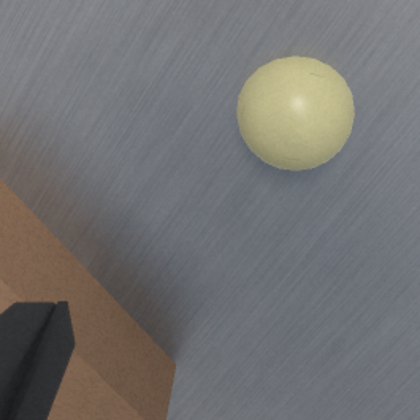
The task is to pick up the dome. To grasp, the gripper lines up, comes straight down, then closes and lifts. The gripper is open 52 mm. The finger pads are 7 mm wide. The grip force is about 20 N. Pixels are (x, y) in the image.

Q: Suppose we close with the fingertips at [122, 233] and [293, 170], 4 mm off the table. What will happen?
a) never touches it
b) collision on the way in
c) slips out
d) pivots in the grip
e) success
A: b
